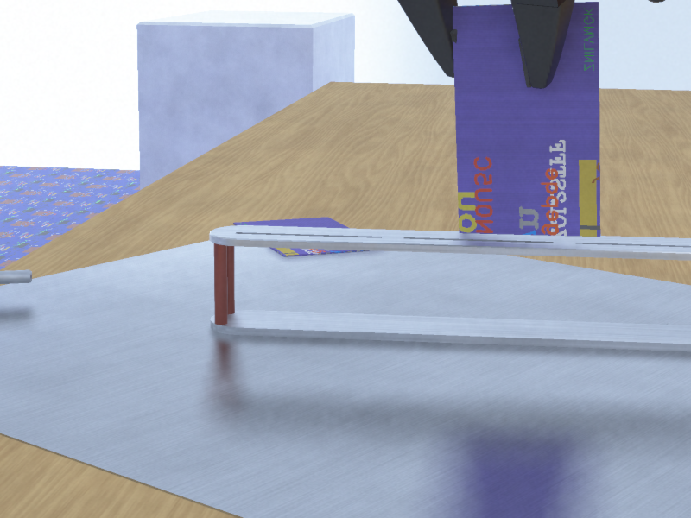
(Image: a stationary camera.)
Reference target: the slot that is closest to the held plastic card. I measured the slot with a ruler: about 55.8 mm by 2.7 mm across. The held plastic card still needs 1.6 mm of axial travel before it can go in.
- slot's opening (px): (478, 240)
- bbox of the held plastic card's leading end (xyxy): [462, 232, 596, 236]
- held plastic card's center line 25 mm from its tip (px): (527, 169)
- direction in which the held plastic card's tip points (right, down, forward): [0.05, 0.97, 0.23]
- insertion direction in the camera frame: [-0.01, 0.98, 0.22]
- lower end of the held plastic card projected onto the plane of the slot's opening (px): (528, 238)

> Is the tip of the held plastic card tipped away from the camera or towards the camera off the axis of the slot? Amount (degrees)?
1 degree away

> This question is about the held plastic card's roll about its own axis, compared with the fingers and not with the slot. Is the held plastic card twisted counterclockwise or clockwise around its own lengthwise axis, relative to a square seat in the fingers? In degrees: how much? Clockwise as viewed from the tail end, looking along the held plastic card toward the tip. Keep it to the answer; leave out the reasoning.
19 degrees counterclockwise

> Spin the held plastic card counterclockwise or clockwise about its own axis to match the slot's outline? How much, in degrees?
14 degrees counterclockwise

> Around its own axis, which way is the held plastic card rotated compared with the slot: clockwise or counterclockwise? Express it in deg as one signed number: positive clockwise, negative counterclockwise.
14

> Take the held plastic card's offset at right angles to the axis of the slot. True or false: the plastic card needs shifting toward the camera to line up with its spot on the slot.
True

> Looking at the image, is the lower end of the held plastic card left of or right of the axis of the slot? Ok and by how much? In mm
18.8 mm right

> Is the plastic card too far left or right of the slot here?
right

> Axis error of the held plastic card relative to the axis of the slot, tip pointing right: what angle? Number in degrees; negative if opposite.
3

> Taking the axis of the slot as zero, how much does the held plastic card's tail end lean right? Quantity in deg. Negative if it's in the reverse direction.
-3
